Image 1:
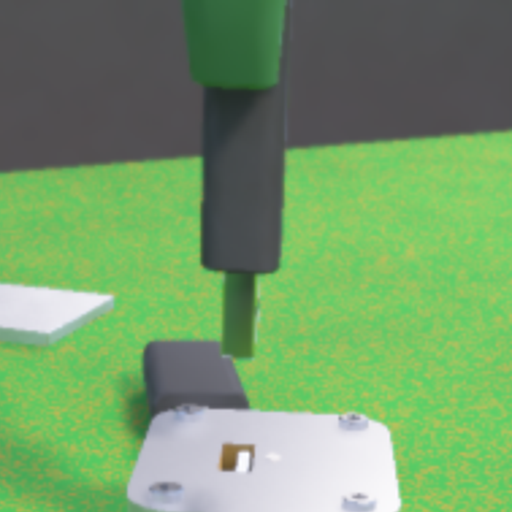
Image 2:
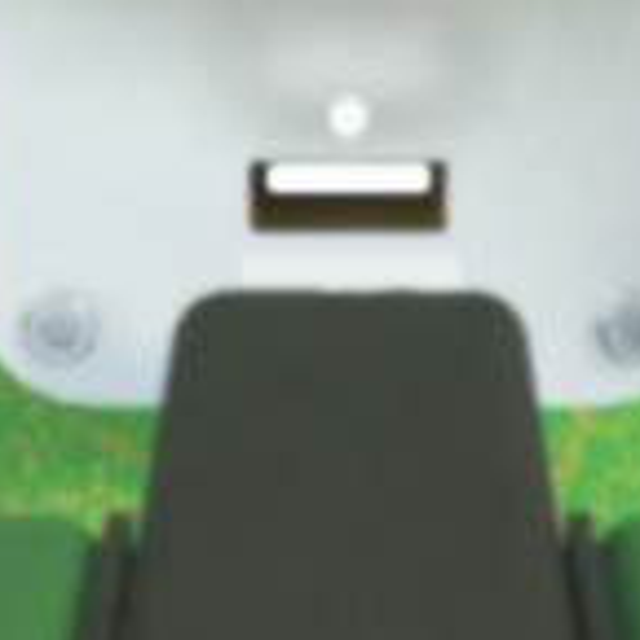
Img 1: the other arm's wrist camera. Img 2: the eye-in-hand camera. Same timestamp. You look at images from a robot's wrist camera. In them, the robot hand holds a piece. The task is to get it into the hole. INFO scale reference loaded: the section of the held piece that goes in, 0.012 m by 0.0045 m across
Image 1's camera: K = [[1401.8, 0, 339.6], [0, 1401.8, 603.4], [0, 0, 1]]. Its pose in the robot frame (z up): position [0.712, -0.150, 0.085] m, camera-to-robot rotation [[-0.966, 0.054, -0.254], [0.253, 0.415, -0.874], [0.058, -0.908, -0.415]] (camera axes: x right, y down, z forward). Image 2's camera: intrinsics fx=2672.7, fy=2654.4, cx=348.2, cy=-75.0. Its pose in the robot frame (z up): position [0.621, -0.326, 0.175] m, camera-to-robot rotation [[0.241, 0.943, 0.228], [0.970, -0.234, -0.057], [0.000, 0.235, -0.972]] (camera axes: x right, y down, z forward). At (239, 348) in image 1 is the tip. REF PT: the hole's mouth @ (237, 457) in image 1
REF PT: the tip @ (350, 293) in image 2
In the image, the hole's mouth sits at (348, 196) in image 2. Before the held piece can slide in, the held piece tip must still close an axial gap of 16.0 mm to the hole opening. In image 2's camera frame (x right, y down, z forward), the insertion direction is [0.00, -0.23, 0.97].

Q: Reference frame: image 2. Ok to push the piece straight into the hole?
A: Yes. It's lined up and straight, so guide it straight in.
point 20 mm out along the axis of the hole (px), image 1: (241, 319)
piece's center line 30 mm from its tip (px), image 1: (246, 121)
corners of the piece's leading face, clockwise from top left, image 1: (226, 336), (257, 338), (253, 359), (220, 358)
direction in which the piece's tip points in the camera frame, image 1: [-0.06, 0.91, 0.41]
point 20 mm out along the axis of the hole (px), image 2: (348, 319)
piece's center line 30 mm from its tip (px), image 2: (349, 539)
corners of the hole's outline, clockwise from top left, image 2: (247, 159), (449, 159), (448, 233), (248, 233)
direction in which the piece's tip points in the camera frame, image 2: [0.00, -0.23, 0.97]
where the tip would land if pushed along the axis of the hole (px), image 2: (350, 197)
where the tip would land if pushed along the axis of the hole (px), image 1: (236, 457)
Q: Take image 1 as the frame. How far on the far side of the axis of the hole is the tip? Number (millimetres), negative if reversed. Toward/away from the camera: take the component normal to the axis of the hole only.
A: 0
